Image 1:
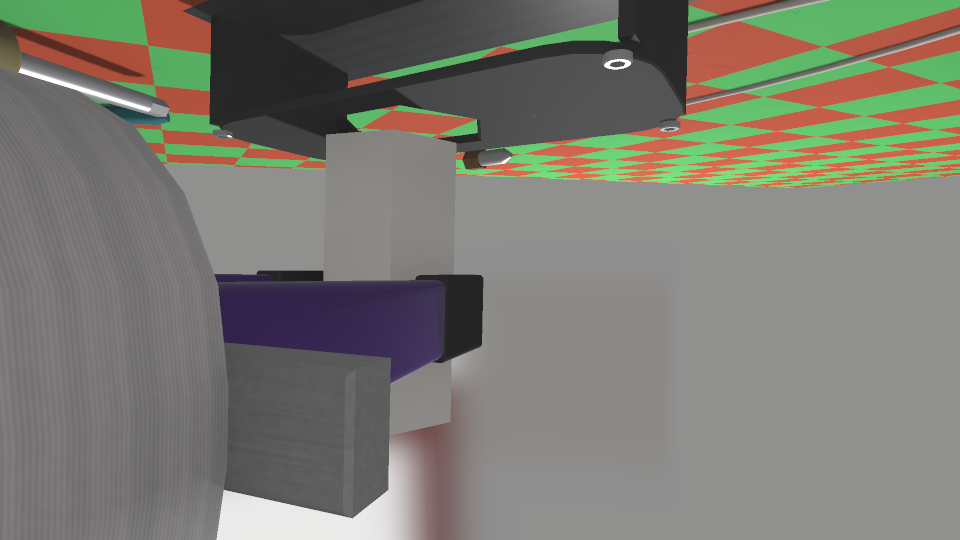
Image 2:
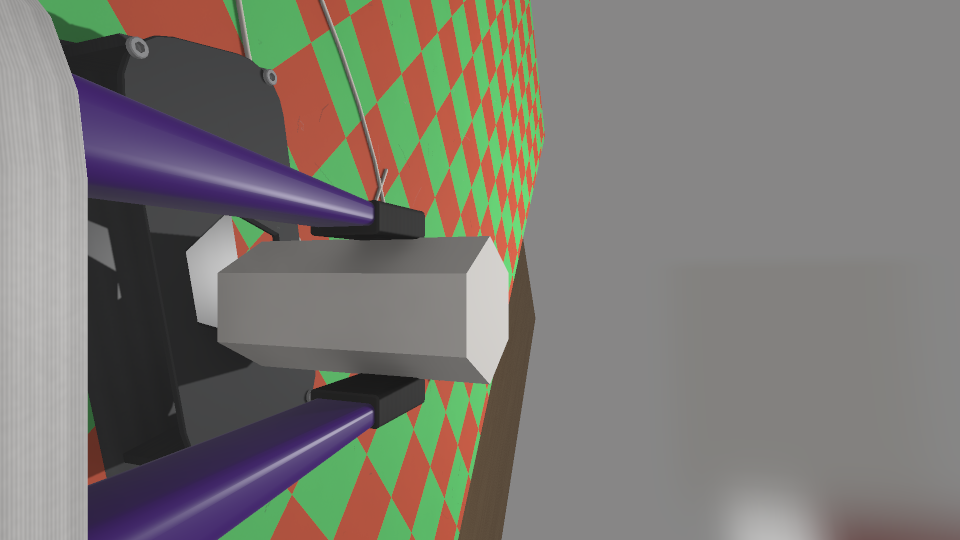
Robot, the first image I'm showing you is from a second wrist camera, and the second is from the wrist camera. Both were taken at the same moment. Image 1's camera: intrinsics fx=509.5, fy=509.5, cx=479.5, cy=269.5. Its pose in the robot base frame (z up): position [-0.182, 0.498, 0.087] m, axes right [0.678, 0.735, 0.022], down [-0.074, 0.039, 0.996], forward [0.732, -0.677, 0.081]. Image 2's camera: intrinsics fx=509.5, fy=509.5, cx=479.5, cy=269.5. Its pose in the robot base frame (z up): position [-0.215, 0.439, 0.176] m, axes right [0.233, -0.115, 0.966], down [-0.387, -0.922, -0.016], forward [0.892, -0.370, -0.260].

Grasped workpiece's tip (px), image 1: (392, 147)
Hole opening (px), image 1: (413, 129)
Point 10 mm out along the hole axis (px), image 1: (412, 165)
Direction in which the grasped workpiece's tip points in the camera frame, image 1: [0.02, -1.00, -0.01]
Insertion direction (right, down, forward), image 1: [0.02, -1.00, -0.01]
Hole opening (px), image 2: (242, 274)
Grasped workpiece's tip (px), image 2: (262, 303)
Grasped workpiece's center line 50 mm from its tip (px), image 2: (396, 307)
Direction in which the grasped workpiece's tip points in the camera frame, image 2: [-0.94, 0.00, 0.34]
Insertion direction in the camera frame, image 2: [-0.94, 0.00, 0.34]
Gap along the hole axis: 3.1 mm
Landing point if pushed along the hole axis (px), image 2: (254, 303)
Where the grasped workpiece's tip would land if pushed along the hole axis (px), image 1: (392, 136)

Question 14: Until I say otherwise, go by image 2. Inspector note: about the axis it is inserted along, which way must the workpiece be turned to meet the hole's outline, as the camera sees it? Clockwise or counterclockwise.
counterclockwise

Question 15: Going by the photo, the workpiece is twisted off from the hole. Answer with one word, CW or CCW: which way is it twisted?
CW

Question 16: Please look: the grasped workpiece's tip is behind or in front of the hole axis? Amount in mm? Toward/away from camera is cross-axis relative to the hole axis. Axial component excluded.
Behind, 5.8 mm

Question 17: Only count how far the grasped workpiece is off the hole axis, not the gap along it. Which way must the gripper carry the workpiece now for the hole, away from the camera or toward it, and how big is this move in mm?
Toward the camera, 5.8 mm.

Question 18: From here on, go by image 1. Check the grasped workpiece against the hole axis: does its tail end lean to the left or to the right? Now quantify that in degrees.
0 degrees
